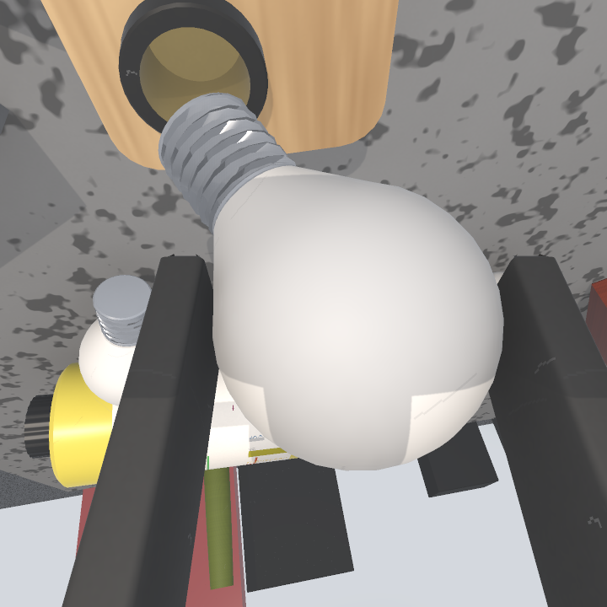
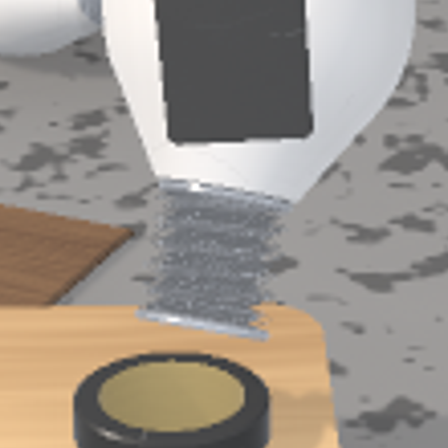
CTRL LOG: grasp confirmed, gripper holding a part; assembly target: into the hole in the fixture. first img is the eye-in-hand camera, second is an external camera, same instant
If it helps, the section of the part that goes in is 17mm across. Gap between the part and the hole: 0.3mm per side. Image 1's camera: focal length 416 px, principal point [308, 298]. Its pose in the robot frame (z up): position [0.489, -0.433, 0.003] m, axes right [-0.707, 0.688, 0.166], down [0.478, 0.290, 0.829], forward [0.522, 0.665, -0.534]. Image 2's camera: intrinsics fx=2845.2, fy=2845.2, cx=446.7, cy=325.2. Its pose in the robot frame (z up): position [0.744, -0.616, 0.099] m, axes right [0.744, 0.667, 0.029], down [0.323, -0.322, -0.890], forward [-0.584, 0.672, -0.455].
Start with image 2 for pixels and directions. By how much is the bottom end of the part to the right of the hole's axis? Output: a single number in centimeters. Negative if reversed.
0.37
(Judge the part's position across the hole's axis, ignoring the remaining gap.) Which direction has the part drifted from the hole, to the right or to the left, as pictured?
It has drifted to the right.
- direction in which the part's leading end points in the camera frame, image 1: [-0.59, -0.76, 0.27]
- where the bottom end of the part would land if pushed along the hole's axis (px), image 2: [202, 394]
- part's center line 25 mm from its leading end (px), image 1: [293, 249]
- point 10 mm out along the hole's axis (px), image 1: [198, 121]
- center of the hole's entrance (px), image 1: [196, 85]
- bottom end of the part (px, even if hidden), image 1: [204, 137]
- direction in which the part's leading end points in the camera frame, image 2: [-0.18, 0.98, -0.02]
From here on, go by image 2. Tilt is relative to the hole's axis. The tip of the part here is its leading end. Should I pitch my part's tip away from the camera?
Yes.
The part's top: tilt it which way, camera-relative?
Toward the camera.
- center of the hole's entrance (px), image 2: [171, 395]
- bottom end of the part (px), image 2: [201, 330]
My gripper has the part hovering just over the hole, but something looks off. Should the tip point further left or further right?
Further right.
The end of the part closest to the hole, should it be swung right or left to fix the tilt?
It should be swung right.
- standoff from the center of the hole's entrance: 0.88 cm
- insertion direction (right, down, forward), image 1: [-0.17, -0.83, 0.53]
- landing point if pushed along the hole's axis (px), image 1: [202, 105]
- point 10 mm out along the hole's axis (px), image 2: [170, 321]
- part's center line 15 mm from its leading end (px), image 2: [223, 206]
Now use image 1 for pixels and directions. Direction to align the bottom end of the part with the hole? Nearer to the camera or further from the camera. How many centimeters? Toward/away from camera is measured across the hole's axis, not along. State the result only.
nearer, 0.36 cm
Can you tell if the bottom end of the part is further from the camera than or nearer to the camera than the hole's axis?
further
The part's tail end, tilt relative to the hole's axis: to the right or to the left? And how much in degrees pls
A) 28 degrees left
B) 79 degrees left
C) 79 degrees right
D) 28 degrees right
D
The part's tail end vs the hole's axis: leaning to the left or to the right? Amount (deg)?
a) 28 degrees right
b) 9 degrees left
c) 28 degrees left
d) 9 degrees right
a
